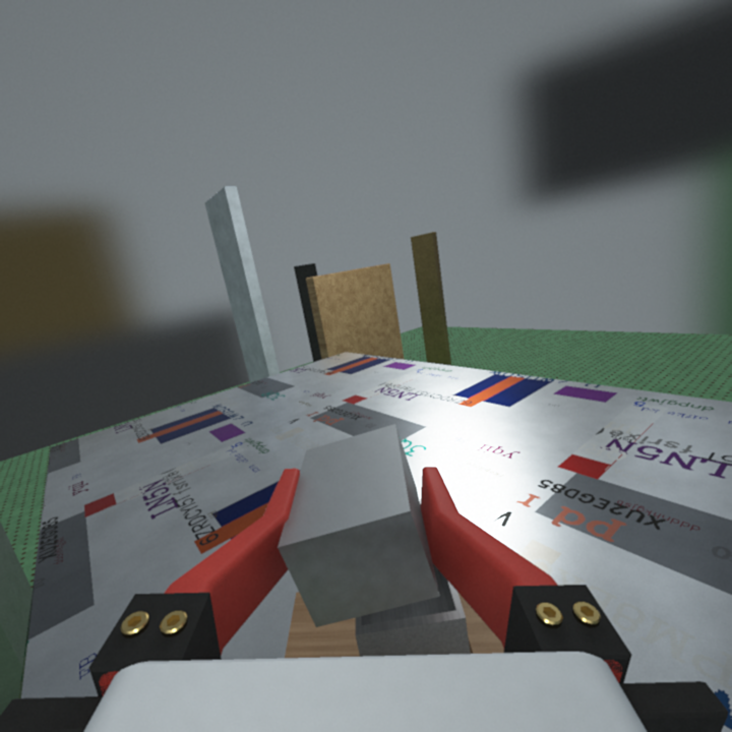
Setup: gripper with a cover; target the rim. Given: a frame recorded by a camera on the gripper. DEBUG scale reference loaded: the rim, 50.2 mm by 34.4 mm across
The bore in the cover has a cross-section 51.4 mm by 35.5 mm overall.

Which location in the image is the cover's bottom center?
x=375, y=545
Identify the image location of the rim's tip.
x=400, y=565
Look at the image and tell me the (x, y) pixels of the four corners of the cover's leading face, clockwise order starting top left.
x=331, y=511, x=416, y=487, x=440, y=597, x=316, y=628
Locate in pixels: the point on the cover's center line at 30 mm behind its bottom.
x=348, y=477
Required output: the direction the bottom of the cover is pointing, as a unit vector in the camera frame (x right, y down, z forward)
[0.31, 0.91, 0.28]
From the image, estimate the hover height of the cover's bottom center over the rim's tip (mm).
10 mm
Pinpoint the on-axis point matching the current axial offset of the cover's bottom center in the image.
x=397, y=543
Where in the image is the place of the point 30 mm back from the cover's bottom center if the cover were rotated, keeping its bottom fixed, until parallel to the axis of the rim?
x=361, y=473
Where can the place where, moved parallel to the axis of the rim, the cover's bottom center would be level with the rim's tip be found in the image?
x=379, y=568
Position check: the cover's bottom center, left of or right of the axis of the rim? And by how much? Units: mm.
left, 8 mm
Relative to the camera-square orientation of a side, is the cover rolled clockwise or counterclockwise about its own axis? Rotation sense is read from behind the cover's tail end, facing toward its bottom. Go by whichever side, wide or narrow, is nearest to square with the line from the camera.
clockwise
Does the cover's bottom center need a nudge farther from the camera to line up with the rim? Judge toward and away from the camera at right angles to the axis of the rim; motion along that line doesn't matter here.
no
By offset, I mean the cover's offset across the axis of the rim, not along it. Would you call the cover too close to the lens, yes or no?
No
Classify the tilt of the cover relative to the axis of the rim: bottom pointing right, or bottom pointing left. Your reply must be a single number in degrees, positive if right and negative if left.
8.8
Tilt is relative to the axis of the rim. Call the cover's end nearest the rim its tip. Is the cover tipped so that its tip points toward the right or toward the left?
Its tip points toward the right.
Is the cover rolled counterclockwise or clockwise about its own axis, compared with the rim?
clockwise
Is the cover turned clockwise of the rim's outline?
Yes.
